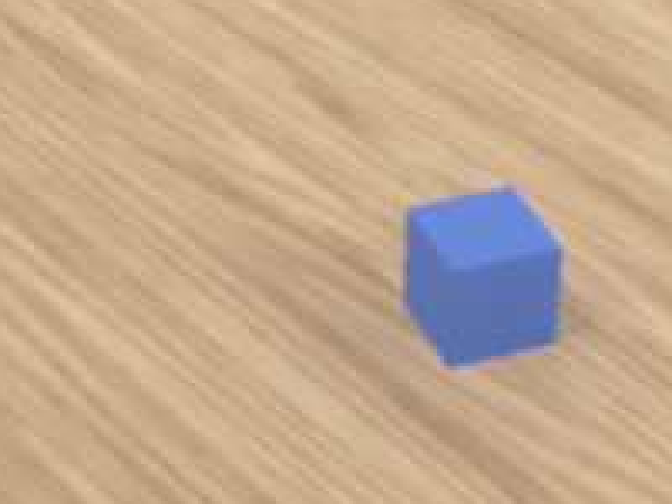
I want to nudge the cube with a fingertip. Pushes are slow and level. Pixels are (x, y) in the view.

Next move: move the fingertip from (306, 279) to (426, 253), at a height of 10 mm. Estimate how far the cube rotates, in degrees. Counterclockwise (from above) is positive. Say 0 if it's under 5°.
-29
